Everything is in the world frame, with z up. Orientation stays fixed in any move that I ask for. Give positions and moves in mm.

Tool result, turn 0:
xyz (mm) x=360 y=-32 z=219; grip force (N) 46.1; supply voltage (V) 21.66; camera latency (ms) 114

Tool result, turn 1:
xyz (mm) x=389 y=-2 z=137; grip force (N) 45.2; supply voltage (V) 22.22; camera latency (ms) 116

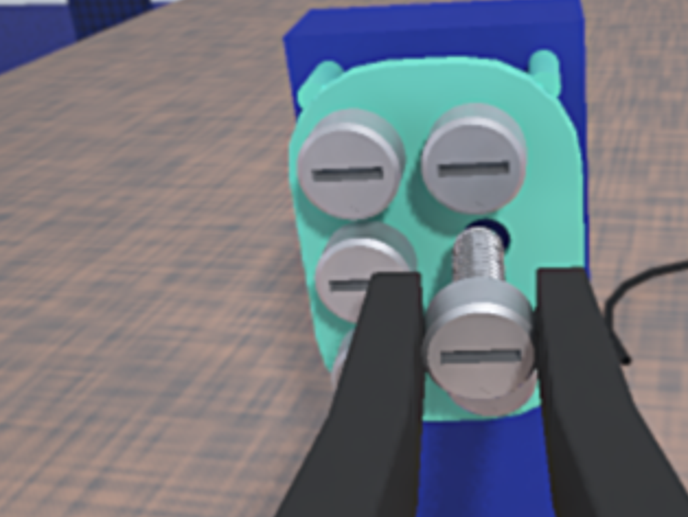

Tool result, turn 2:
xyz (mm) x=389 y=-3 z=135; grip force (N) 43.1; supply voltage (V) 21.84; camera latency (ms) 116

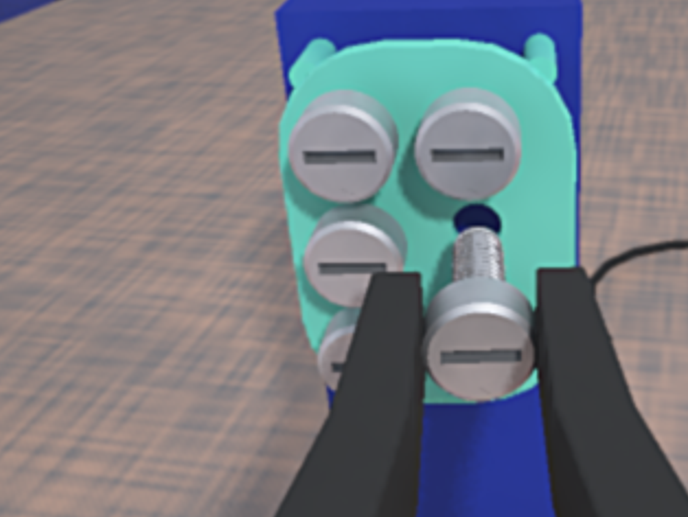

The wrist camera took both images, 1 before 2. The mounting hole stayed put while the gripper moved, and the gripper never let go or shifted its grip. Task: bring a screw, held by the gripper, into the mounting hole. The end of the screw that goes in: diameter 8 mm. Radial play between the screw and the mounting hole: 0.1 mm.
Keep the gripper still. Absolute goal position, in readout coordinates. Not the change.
x=389 y=-3 z=135
